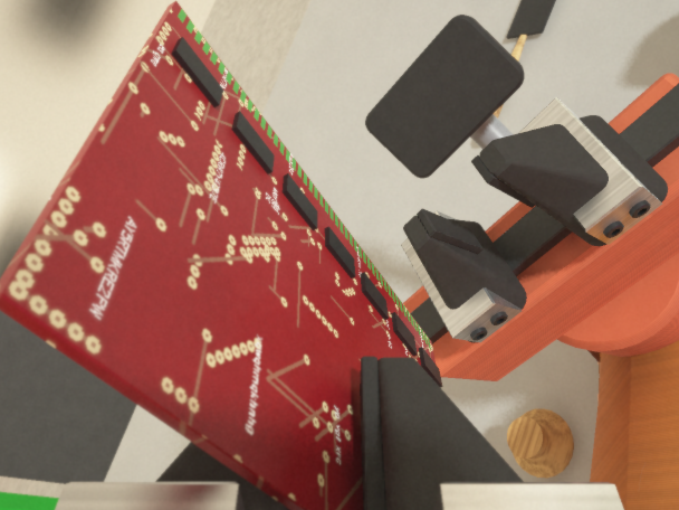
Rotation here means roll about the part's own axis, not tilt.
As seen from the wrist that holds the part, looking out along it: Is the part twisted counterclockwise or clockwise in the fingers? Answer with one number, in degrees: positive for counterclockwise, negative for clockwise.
30.3

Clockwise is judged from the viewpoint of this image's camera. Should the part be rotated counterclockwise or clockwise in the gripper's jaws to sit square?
clockwise
